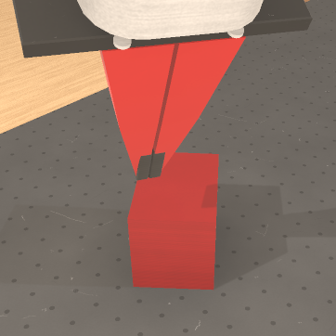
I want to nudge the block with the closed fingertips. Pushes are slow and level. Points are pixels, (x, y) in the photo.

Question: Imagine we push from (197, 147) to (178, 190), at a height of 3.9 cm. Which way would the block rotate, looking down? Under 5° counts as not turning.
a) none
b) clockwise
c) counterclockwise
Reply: a
